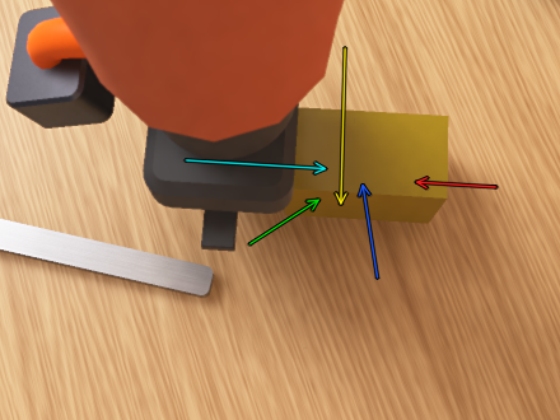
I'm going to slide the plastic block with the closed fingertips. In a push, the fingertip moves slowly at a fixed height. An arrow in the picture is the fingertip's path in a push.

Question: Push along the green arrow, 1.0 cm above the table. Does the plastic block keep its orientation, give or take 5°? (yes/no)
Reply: no
